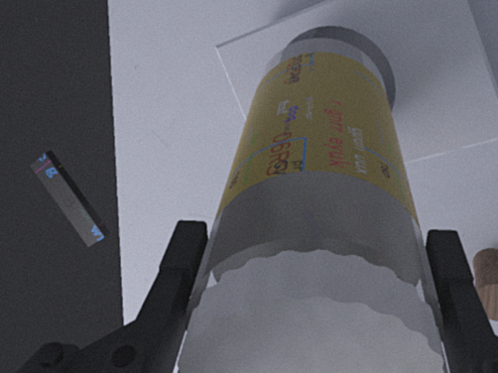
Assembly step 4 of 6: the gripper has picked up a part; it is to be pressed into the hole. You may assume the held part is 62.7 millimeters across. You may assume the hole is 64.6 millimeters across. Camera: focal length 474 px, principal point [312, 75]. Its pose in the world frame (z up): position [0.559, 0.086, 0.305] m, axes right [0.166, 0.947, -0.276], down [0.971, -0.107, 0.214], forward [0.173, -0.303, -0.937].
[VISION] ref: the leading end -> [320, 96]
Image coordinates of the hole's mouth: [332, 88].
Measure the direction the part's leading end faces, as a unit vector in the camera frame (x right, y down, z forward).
[0.03, -0.41, 0.91]
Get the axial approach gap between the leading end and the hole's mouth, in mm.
11.8 mm
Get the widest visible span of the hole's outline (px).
126 px
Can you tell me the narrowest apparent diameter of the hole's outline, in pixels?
118 px
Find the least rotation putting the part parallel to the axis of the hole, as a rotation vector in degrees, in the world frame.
[12, -14, 0]
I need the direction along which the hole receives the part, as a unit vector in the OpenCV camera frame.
[0.28, -0.21, 0.94]
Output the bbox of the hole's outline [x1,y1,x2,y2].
[272, 25, 395, 147]
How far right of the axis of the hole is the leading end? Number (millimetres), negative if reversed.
-2.8
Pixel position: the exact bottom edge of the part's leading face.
[320, 147]
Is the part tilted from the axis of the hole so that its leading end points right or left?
left
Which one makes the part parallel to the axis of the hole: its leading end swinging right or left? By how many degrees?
right, 14°
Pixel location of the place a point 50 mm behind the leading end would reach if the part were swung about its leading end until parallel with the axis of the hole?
[287, 129]
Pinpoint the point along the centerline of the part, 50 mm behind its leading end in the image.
[319, 154]
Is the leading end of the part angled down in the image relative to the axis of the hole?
no
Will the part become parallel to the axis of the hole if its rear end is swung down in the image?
no
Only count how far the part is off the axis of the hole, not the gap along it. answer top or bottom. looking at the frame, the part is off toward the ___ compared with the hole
bottom
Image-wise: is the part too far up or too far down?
Too far down
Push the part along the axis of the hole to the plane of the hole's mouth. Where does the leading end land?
[326, 90]
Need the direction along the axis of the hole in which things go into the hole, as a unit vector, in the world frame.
[0.00, 0.00, -1.00]
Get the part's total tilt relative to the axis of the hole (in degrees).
18°
